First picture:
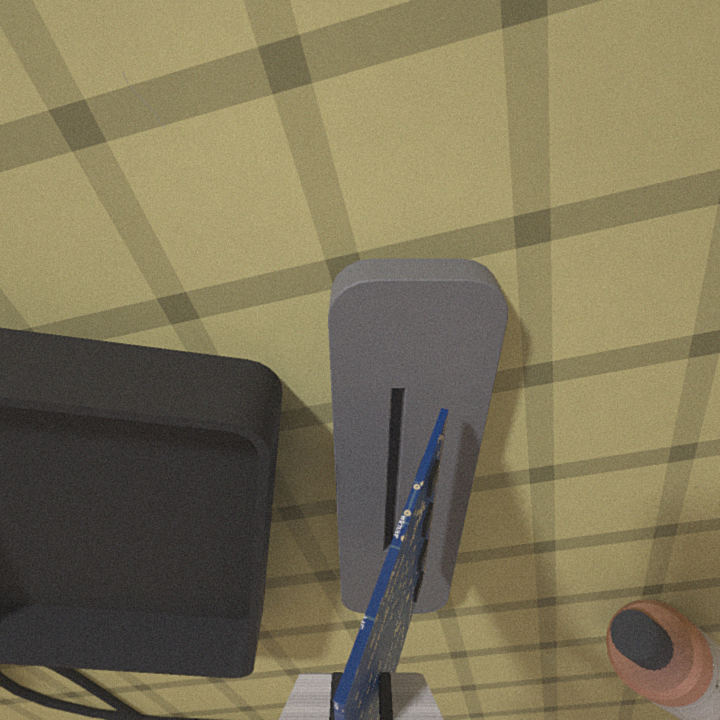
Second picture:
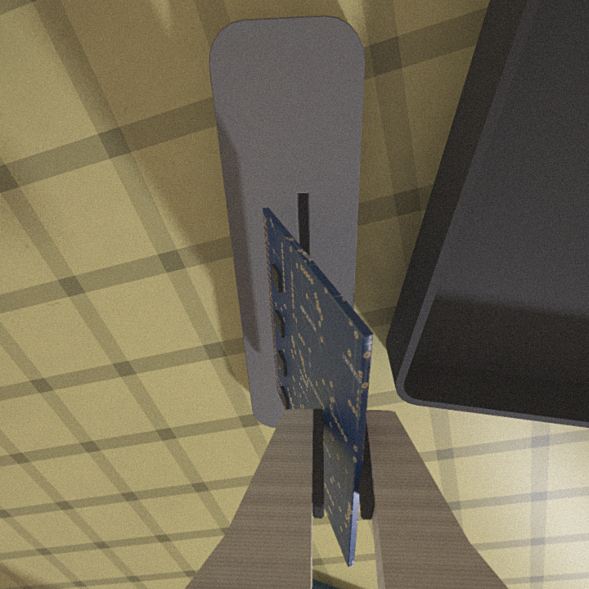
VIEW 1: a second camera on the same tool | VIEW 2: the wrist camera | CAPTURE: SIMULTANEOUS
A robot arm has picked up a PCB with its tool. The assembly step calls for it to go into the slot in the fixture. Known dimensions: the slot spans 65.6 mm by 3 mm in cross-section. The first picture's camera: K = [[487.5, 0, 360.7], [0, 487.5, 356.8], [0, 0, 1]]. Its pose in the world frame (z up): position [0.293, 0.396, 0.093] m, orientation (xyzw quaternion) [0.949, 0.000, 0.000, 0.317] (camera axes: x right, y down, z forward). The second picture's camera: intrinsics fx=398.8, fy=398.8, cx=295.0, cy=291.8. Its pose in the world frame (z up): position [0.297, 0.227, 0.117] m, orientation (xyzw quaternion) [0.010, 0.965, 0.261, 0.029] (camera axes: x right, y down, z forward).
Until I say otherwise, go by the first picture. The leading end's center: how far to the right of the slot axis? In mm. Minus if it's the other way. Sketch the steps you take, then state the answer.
Leading end at [432, 502], slot at [393, 482]
Gap along the axis ≈ 6.7 mm
Pushed straight in, it lands at [429, 480]
Its miss has a component of 36.0 px right
Scale that way ≈ 3.77 px/mm
Offset = 36.0 / 3.77 = 9.5 mm
=> 9.5
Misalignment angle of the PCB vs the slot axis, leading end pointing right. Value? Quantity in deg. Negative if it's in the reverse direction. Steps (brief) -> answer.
Leading end at [432, 502]
30 mm back along its center line: [396, 613]
If it were straight, that would be at [449, 624]
The difference has a component of 51.4 px left
At about 4.85 px/mm, that's 51.4 / 4.85 = 10.6 mm
Its rear end leans asin(10.6 / 30) = 21° that way, so its leading end points right
=> 21
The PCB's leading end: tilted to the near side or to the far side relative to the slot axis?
far side
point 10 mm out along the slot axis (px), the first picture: [395, 514]
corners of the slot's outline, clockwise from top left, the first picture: [392, 389], [405, 389], [393, 551], [384, 551]
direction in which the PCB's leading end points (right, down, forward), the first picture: [0.36, -0.55, 0.75]
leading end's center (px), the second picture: [272, 310]
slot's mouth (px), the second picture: [305, 296]
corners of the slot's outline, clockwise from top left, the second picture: [296, 193], [307, 193], [311, 375], [303, 375]
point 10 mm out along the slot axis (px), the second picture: [304, 314]
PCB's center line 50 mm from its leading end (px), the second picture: [339, 440]
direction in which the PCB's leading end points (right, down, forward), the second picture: [-0.31, -0.48, 0.82]
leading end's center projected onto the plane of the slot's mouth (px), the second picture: [275, 298]
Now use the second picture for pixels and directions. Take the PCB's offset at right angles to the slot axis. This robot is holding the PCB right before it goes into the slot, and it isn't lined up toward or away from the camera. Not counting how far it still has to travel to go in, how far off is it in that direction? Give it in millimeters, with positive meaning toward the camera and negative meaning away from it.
-2.1 mm
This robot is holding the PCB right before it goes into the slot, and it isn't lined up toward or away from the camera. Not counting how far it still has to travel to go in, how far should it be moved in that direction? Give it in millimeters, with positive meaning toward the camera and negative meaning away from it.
+2.1 mm
